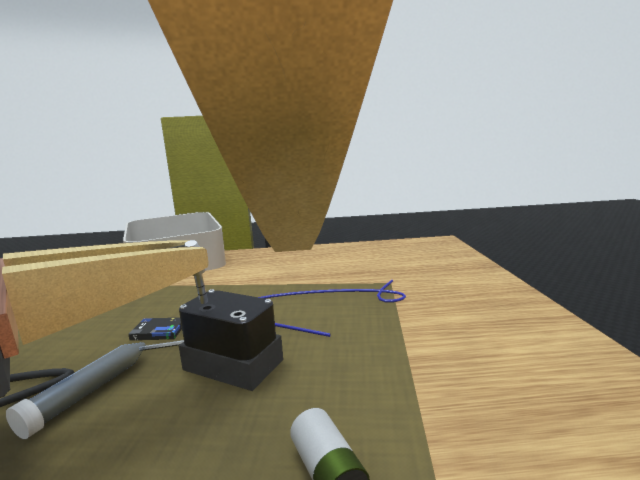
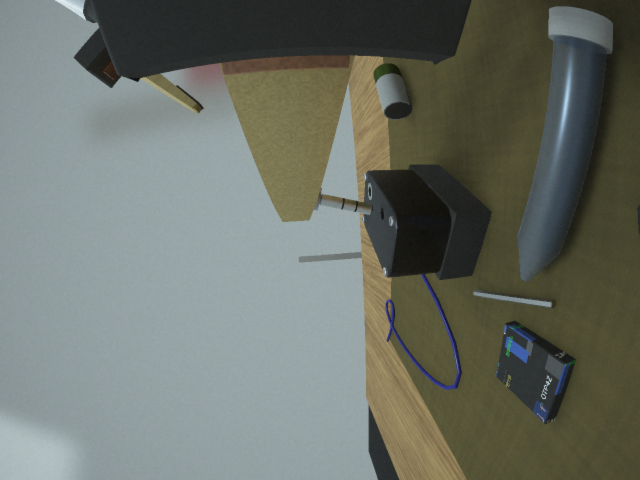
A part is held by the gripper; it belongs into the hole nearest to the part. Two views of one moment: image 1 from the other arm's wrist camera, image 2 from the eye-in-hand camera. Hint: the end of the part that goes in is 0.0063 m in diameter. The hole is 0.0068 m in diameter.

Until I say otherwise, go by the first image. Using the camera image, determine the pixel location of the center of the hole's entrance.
x=207, y=307

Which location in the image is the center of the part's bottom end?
x=204, y=302

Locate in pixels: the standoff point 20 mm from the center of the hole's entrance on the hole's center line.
x=203, y=284

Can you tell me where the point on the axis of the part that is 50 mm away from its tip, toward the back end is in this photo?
x=191, y=247

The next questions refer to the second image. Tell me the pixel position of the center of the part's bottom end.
x=372, y=209

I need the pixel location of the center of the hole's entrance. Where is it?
x=382, y=214

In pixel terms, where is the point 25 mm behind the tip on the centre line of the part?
x=328, y=200

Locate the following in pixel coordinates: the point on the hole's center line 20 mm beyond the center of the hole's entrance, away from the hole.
x=347, y=216

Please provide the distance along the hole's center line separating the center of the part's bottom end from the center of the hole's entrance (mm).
6.2 mm

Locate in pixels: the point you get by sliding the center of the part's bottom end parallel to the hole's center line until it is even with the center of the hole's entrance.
x=382, y=209

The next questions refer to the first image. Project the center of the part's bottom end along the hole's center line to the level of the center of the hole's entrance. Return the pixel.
x=205, y=309

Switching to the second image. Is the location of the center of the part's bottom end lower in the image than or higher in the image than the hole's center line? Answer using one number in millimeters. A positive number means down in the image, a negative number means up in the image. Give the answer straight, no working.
-2.8

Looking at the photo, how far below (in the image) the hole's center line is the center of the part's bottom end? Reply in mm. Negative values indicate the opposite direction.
-2.8

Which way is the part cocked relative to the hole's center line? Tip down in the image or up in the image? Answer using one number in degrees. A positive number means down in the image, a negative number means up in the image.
14

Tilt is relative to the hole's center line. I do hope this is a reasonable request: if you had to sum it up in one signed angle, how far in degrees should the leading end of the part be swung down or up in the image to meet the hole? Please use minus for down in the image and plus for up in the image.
+14°

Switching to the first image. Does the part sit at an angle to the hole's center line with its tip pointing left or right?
Right
